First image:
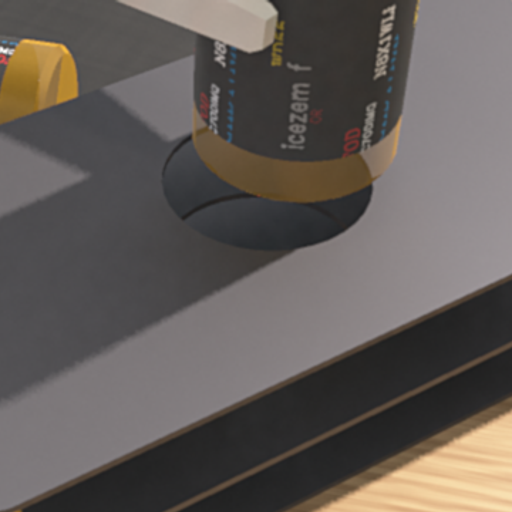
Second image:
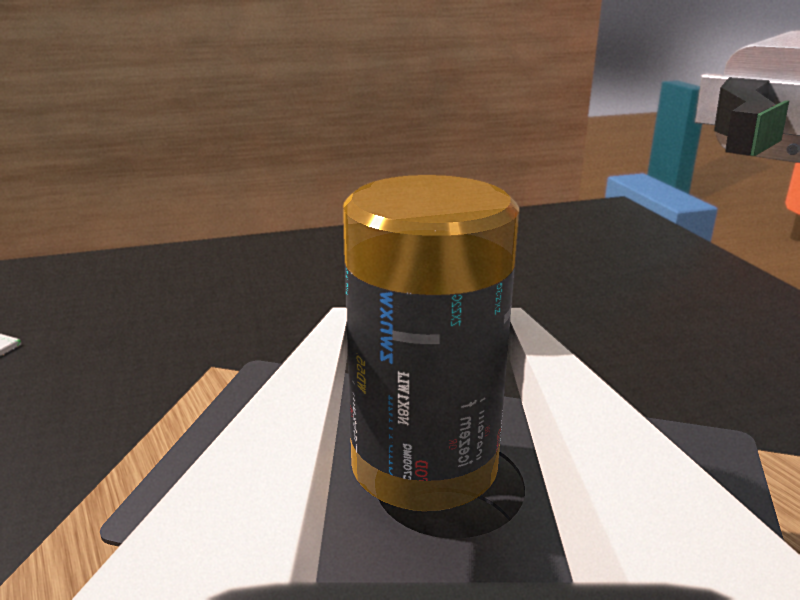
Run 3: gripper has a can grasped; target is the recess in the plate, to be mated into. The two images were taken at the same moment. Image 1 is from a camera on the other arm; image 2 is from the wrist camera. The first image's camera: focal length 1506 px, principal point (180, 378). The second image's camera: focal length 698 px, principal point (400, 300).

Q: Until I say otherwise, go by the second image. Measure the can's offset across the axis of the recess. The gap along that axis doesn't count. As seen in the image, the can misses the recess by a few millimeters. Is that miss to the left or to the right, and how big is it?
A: To the left, 7 mm
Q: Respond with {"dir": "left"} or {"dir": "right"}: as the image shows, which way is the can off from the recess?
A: {"dir": "left"}
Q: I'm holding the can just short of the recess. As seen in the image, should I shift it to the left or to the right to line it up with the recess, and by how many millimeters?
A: To the right, 7 mm
